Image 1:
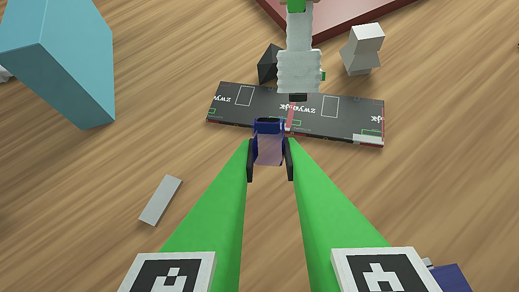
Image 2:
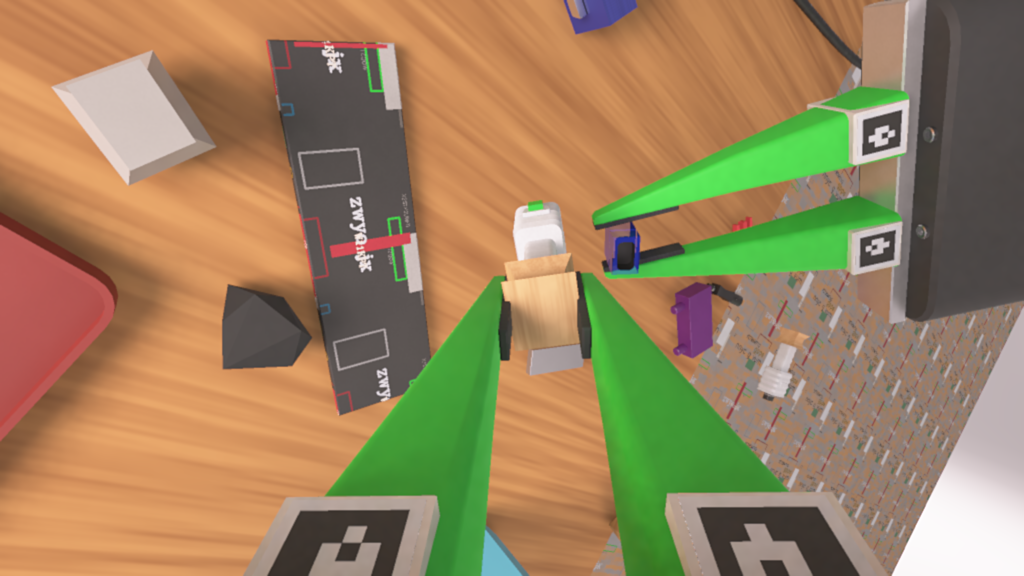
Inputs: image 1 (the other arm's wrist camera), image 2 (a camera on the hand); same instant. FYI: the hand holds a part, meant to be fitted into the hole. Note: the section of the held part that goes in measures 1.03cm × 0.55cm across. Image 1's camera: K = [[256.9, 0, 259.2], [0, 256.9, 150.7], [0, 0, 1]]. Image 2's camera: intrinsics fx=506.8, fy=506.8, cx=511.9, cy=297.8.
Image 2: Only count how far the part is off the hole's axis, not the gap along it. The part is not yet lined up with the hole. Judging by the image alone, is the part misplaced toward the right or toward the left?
Toward the left

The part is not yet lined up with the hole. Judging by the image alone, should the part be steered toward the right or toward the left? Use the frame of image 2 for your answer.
Toward the right

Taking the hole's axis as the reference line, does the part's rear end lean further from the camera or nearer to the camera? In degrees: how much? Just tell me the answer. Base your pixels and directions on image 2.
0°

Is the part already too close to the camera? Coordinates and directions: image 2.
Yes

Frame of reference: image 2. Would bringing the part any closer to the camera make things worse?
Yes

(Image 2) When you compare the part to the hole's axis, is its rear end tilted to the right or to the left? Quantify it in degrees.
0°

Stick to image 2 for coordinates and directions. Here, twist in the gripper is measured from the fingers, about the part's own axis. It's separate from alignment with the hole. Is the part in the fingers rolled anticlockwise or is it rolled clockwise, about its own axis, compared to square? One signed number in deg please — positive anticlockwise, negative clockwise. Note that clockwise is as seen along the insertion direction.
7
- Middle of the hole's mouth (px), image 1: (268, 119)
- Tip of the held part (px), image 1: (297, 100)
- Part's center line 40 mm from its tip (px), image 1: (299, 24)
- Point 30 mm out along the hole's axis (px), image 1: (266, 54)
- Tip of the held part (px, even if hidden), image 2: (541, 231)
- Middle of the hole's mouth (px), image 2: (625, 256)
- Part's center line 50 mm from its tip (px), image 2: (543, 291)
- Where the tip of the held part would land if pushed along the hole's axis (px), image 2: (541, 230)
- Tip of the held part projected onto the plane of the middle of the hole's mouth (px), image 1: (297, 103)

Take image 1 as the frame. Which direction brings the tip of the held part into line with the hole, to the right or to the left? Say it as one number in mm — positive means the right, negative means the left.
-15.8
